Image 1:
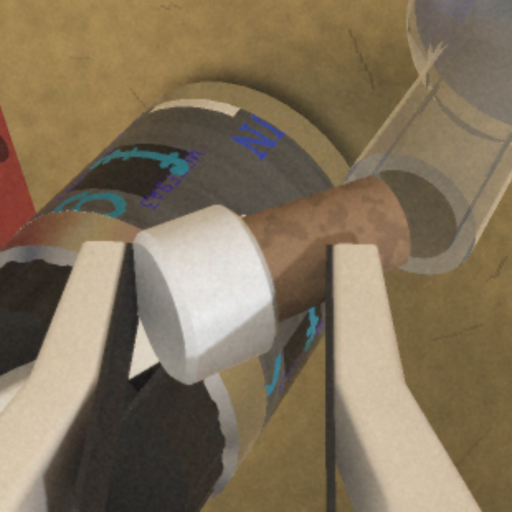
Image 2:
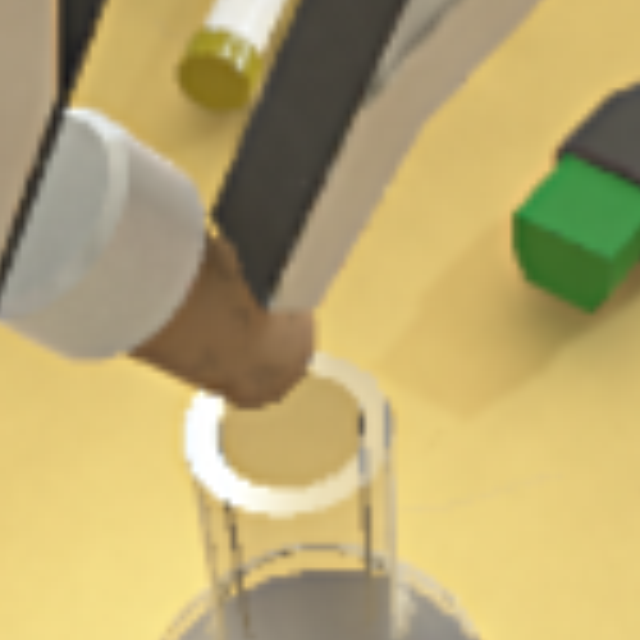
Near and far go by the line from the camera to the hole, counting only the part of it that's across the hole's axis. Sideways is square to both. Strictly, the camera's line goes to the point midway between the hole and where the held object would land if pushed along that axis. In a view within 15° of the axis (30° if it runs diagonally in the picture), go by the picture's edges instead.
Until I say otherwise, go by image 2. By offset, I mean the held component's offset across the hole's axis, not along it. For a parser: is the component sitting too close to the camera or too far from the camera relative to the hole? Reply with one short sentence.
It is too far from the camera.
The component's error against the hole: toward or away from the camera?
Away
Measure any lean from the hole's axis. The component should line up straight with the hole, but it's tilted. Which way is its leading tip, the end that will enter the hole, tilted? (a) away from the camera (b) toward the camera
a
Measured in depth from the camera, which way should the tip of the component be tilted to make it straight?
Toward the camera
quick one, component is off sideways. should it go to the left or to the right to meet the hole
to the right
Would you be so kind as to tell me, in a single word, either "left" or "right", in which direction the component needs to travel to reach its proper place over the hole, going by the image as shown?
right
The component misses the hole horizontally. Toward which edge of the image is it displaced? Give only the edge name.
left
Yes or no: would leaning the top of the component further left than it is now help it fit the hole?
no
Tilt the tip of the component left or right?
Left
